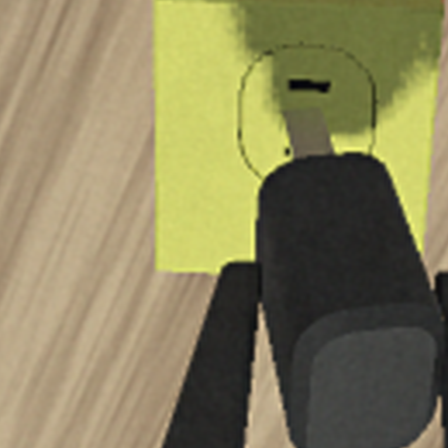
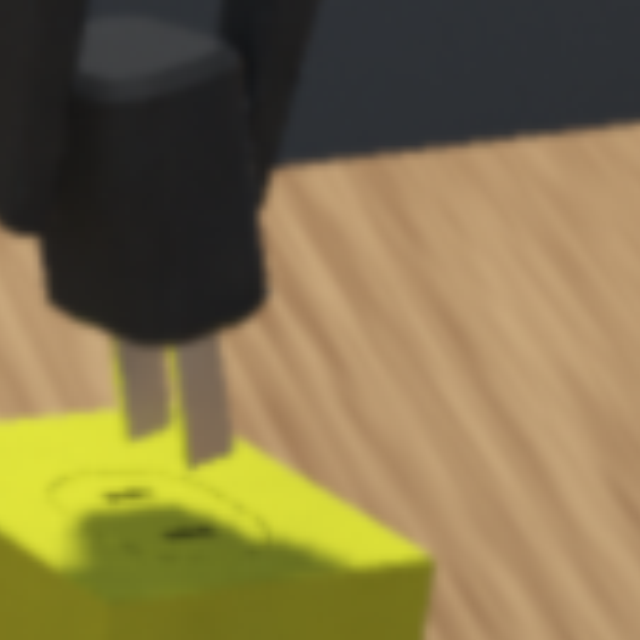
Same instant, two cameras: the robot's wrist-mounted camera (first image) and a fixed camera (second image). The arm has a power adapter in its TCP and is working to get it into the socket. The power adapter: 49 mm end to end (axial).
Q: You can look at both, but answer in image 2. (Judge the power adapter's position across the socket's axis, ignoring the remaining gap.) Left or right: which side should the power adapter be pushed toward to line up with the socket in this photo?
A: left
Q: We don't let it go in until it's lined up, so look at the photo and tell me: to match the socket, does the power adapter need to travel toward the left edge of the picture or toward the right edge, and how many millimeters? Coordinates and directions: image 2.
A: Toward the left edge, 1 mm
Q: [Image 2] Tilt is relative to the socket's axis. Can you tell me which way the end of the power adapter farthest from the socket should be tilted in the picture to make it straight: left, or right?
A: Right
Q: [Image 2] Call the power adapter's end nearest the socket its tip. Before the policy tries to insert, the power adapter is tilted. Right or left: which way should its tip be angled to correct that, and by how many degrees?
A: Left, 15 degrees
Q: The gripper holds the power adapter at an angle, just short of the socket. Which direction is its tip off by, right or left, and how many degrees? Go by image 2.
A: Right, 15 degrees
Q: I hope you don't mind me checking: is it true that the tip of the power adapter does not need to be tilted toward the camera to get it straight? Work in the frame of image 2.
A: No
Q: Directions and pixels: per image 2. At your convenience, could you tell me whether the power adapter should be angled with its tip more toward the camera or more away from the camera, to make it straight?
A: Toward
